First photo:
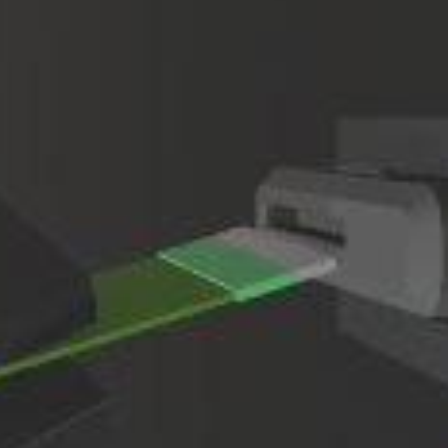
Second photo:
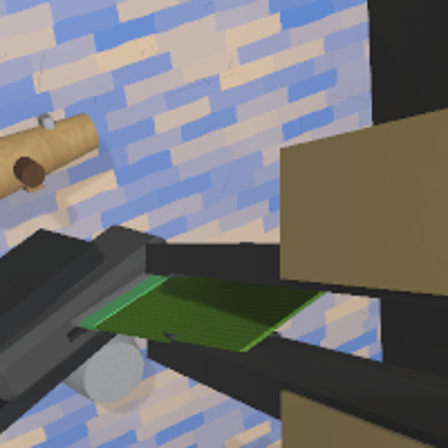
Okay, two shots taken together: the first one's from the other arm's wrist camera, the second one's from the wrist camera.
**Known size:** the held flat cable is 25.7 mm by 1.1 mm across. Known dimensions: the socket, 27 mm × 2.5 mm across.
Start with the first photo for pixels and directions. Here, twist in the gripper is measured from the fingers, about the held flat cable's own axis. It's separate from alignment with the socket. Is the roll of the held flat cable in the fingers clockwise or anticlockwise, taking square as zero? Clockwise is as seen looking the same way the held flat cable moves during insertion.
anticlockwise

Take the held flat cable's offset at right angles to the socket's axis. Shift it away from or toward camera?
Toward

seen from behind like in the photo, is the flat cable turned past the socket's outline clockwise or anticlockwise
clockwise

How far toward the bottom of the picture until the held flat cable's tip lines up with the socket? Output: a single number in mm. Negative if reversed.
-2.3

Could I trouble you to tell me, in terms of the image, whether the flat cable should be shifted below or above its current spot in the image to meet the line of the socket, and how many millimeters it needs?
Above, 2.3 mm

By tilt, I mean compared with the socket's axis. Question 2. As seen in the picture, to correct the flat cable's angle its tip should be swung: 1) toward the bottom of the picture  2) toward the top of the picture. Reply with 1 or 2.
1

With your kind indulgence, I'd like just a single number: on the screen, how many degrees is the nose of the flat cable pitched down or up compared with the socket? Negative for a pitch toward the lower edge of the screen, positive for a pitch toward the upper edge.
+16°
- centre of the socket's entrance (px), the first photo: (299, 222)
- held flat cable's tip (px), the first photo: (286, 246)
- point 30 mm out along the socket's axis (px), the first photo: (1, 226)
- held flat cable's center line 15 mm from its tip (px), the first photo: (147, 290)
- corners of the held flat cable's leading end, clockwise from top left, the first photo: (242, 226), (334, 258), (337, 269), (245, 235)
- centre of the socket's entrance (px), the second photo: (117, 301)
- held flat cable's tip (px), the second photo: (120, 291)
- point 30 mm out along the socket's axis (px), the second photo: (225, 343)
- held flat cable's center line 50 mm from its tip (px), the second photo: (285, 308)
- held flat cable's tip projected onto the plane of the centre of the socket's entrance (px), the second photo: (116, 290)
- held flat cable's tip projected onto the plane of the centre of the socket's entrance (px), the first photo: (297, 245)

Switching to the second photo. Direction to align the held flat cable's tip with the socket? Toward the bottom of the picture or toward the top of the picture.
down

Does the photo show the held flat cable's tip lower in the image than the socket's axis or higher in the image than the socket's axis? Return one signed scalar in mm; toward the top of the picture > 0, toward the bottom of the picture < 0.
2.1

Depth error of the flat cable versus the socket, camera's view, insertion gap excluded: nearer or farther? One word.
nearer

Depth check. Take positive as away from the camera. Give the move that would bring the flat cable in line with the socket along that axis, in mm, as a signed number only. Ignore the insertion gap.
+1.4
